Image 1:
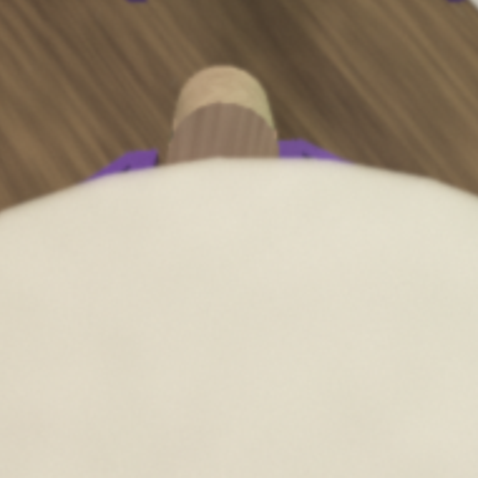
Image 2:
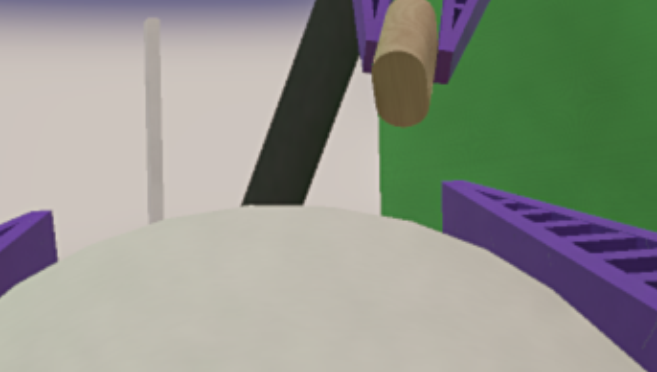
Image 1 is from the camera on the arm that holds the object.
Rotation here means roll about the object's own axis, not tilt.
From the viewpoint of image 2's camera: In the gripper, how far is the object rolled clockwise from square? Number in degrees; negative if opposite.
-14
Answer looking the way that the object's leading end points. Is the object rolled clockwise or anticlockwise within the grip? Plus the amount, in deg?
Clockwise, 14°
